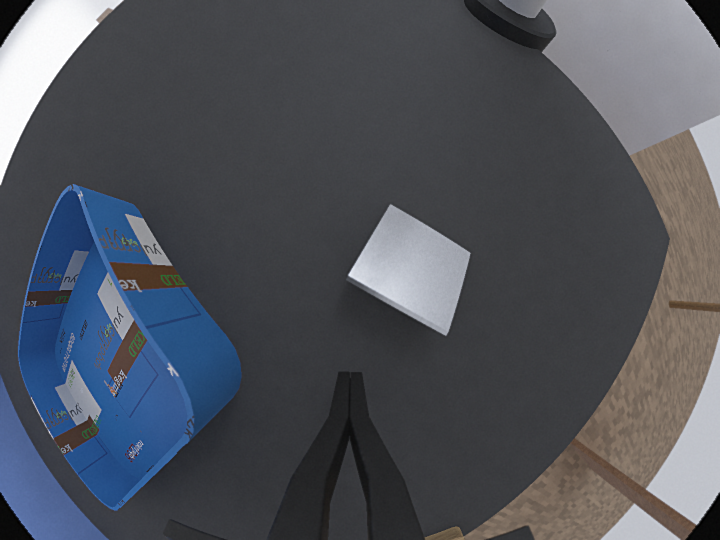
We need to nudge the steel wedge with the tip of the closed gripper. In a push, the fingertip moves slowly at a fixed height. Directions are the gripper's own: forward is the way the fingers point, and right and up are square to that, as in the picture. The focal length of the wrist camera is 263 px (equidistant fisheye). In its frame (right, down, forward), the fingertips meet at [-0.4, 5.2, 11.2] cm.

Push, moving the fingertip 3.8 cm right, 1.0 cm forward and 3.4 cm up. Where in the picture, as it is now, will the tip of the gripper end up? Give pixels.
[434, 308]

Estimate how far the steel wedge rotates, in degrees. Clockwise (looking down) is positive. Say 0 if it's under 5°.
-27
